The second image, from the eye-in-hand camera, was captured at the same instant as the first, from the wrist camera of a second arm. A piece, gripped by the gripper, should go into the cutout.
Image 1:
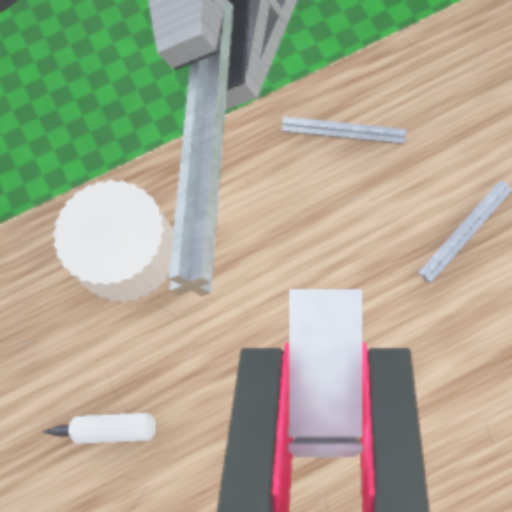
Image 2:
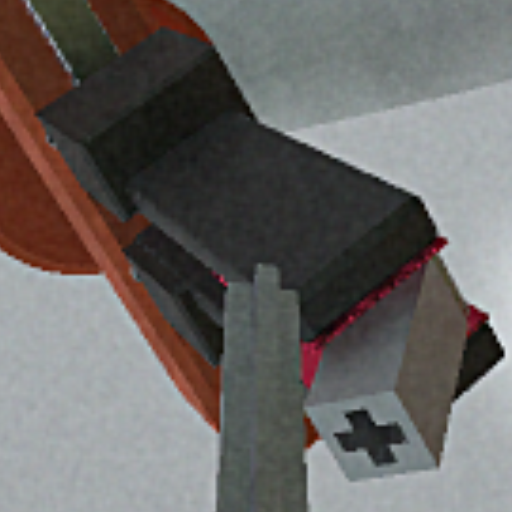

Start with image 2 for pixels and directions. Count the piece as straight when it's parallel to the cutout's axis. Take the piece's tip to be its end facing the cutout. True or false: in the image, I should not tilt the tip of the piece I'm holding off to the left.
True

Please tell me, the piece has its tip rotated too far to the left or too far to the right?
Too far to the left.

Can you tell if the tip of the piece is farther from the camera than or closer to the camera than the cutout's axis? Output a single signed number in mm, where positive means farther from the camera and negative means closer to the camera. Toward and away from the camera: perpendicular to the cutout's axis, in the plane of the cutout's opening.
-16.5

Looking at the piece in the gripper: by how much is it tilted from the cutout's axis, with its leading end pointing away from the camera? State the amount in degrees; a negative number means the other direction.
12

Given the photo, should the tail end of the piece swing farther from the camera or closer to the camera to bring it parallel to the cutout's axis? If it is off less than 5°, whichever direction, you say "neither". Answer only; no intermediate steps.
Farther

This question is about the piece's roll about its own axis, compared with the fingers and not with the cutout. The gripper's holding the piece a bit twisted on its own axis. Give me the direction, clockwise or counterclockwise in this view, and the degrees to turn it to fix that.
Counterclockwise, 9°

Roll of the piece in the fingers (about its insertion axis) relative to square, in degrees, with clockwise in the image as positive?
9°

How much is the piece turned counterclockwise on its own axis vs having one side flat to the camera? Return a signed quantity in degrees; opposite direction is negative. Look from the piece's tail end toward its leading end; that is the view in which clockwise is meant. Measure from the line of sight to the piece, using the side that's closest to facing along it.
-9
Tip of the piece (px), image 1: (190, 286)
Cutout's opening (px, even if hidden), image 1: (326, 295)
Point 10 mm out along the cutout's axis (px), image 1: (326, 240)
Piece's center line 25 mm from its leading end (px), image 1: (200, 168)
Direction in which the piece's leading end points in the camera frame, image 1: [-0.01, 0.91, -0.41]
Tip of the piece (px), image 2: (261, 295)
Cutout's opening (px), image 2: (370, 437)
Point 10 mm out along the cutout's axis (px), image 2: (352, 506)
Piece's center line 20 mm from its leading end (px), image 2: (261, 412)
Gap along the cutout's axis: 1.4 mm
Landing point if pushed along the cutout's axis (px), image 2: (265, 287)
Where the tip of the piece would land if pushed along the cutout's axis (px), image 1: (190, 294)
